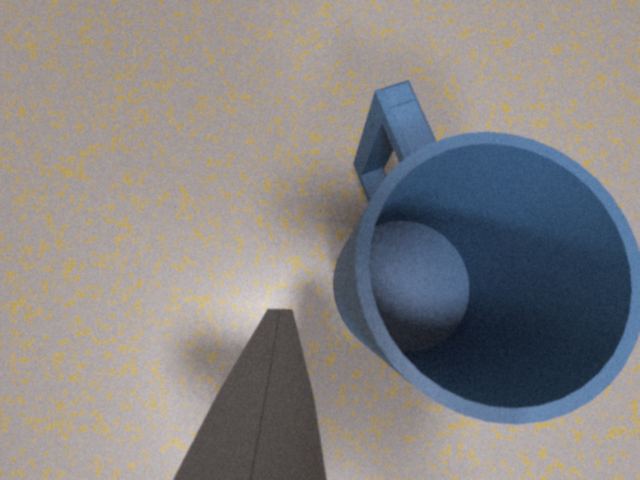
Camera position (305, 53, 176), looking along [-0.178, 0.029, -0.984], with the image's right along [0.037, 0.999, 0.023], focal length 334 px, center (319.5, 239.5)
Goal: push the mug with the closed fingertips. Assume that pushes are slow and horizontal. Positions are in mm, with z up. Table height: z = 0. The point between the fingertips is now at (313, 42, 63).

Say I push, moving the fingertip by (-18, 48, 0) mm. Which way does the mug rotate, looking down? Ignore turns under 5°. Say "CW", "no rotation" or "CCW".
no rotation

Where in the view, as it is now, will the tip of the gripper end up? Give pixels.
(419, 268)
